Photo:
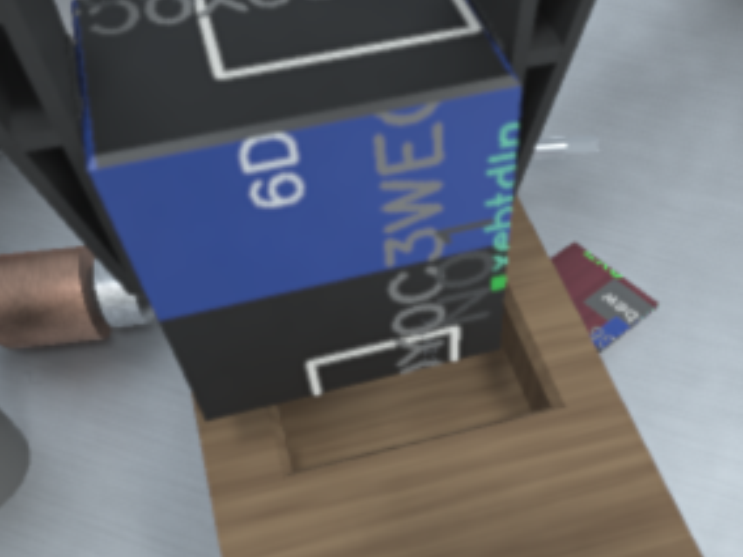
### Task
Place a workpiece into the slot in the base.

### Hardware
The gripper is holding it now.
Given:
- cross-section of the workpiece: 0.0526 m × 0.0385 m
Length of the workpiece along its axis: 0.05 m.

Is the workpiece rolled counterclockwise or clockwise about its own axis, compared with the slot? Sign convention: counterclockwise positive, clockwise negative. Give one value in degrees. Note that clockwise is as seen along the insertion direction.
0
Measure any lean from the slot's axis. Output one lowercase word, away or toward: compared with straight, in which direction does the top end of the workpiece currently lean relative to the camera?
away
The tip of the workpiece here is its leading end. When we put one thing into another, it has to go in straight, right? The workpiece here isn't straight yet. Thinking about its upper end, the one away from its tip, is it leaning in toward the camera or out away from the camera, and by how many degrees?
Out away from the camera, 2 degrees.
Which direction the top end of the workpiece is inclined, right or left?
It is inclined to the left.
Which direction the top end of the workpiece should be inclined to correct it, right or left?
It should be inclined to the right.
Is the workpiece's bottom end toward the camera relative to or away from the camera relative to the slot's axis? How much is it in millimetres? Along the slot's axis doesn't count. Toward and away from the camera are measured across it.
toward, 3.2 mm
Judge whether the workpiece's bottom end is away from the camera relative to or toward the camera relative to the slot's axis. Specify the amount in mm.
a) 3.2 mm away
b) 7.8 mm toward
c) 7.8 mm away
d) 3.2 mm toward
d
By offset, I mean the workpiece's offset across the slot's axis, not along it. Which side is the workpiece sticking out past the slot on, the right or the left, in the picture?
left
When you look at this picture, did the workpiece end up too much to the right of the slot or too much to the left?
left
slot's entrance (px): (398, 356)
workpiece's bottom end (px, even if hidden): (332, 311)
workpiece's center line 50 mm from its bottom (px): (281, 37)
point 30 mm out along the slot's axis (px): (394, 248)
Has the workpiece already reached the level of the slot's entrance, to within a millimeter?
no
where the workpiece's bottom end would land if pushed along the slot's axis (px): (341, 372)
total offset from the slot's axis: 12.6 mm
